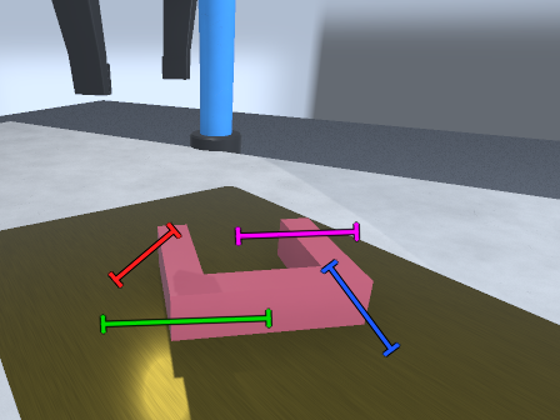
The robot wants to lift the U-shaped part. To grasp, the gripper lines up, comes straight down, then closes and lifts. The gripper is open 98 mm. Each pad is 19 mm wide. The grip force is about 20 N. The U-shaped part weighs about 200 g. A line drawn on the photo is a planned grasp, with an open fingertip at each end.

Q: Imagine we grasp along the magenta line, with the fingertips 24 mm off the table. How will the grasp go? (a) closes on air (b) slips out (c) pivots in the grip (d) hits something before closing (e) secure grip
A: e
